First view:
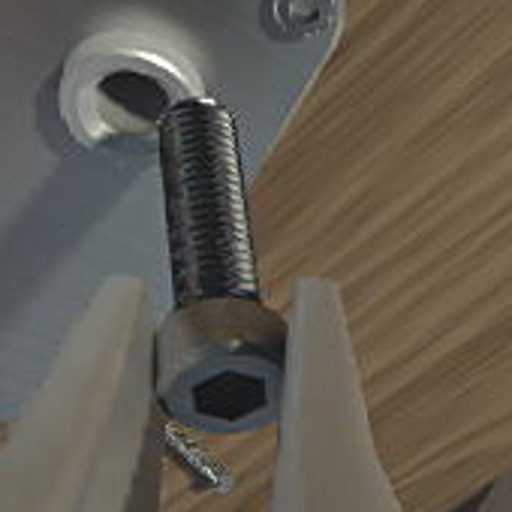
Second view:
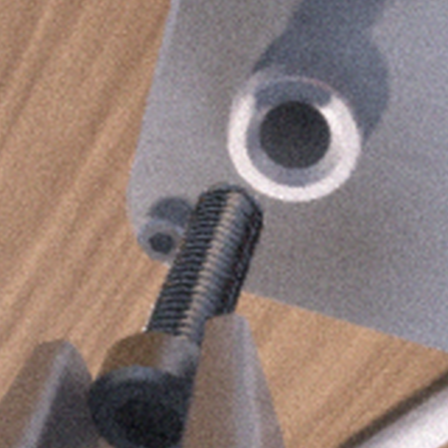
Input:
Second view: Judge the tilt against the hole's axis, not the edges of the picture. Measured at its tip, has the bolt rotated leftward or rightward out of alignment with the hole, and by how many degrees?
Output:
Rightward, 8°
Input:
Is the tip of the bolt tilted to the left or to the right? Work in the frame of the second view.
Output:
The tip is tilted to the right.
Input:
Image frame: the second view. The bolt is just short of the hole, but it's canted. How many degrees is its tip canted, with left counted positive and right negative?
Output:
-8°
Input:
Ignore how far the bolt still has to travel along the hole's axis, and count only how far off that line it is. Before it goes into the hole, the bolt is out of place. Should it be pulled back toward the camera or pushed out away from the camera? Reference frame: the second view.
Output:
Pulled back
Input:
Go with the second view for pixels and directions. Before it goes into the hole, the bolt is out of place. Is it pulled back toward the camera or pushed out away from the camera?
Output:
Pushed out
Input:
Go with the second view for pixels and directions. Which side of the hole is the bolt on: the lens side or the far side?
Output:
the far side
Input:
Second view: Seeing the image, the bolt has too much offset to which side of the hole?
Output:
The left
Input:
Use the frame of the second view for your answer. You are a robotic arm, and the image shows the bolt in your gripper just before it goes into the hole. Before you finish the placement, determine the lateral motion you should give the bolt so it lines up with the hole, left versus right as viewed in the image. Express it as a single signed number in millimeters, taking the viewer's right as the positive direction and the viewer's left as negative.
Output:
+6.3 mm
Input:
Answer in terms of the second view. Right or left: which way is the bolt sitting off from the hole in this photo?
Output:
left
